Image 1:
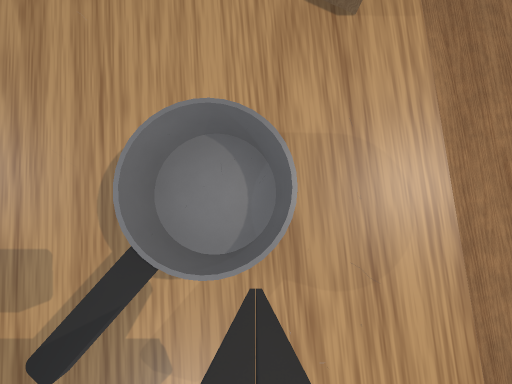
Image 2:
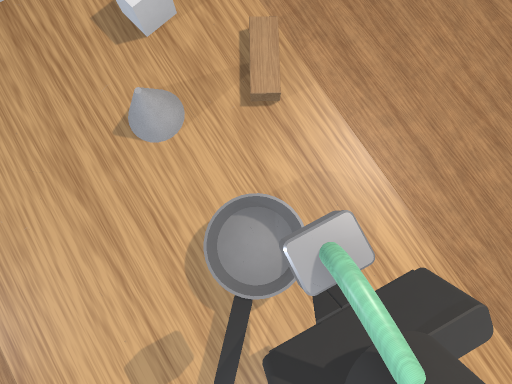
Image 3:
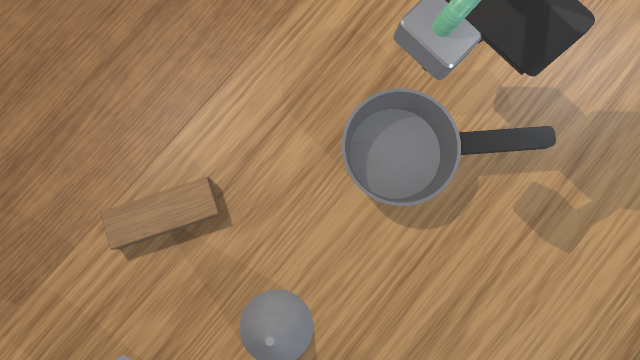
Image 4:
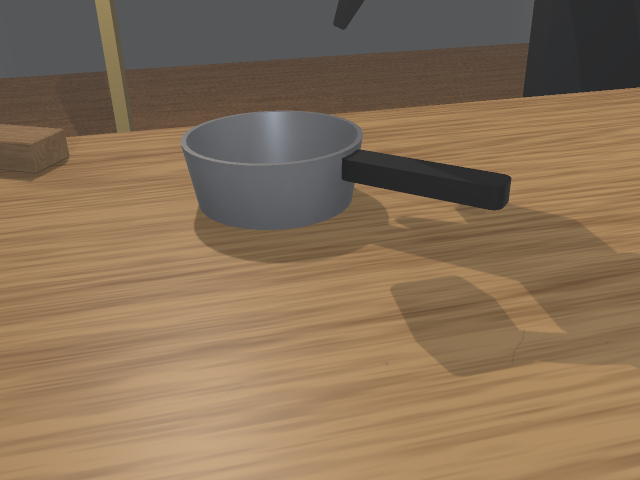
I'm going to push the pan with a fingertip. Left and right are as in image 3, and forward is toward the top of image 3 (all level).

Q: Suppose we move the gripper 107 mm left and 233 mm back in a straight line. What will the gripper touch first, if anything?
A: Nothing
